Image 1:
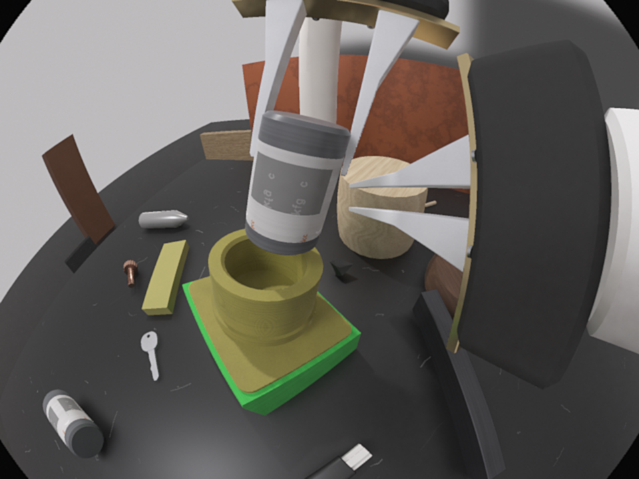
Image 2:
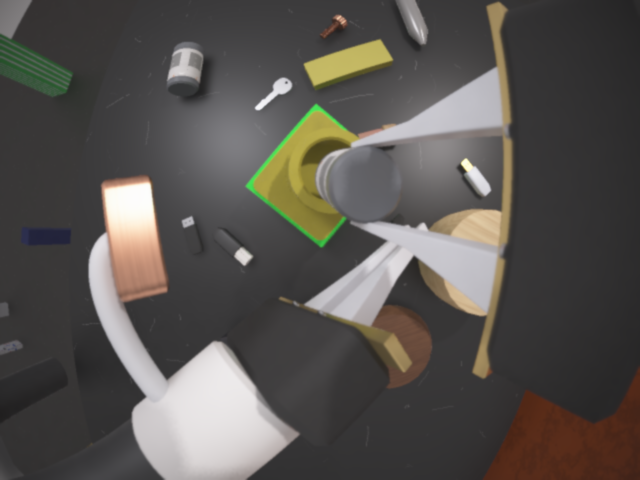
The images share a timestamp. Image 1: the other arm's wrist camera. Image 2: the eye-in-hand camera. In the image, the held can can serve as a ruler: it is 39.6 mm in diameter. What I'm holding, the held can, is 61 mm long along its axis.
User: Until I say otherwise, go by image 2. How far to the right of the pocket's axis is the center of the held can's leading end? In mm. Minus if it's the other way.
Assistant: 4.6
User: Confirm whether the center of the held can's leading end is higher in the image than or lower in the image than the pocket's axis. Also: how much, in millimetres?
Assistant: Lower, 6.2 mm
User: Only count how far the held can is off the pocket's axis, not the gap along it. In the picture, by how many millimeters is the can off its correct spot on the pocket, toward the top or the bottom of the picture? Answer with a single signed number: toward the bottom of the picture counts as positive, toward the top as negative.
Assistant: +6.2 mm
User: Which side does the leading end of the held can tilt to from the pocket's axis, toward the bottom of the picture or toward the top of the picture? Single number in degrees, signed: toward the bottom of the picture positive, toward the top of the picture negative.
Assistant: -4
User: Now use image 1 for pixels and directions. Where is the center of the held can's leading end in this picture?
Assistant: (281, 234)
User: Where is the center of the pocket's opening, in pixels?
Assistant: (266, 257)
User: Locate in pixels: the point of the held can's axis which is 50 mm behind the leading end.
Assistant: (302, 142)
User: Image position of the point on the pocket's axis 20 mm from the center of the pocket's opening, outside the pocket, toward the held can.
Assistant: (268, 226)
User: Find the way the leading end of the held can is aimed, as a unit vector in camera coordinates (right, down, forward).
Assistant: [-0.25, 0.81, 0.54]
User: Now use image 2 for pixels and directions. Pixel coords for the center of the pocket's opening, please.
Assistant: (332, 170)
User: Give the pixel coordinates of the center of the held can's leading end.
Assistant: (342, 178)
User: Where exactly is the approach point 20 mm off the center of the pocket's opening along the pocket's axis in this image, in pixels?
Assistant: (337, 169)
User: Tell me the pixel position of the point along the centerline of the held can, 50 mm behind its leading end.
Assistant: (362, 184)
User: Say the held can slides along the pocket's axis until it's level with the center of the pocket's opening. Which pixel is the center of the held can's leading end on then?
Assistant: (338, 178)
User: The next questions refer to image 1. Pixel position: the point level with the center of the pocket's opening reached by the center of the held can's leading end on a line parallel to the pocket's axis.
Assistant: (279, 255)
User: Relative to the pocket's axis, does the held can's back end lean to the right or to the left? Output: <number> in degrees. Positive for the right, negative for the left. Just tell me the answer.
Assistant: 4
